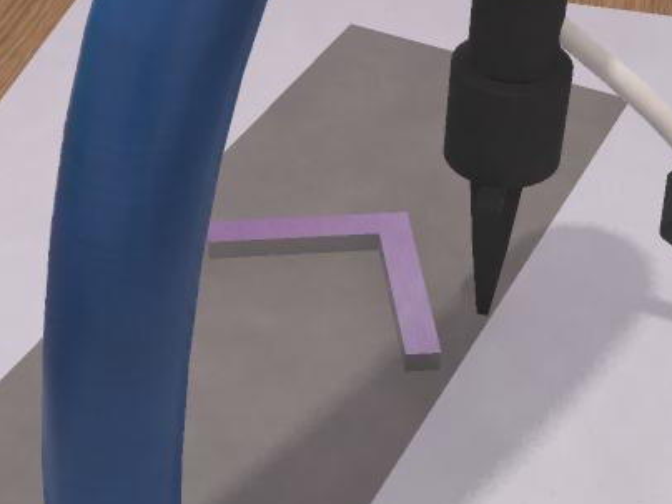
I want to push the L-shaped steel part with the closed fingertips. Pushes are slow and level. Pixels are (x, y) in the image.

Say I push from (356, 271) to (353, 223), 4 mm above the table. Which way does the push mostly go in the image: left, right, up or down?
up

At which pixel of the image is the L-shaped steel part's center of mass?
(354, 263)

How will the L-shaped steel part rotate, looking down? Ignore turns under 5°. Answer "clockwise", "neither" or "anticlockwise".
neither
